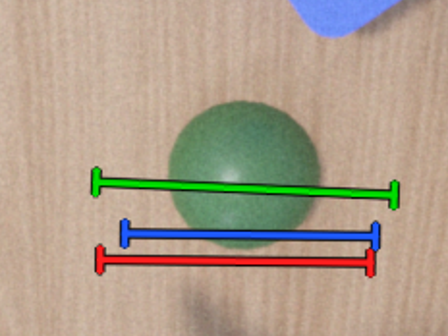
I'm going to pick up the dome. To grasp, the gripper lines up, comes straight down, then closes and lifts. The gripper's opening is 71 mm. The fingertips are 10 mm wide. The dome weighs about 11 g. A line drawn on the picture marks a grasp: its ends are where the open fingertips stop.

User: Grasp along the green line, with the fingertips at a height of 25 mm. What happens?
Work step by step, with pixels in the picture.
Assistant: Open fingertips: (96, 182) and (394, 195)
Way in: clear.
Between the pads: nothing. They close 5 mm short of it.
Answer: The fingers miss it, and close on air.
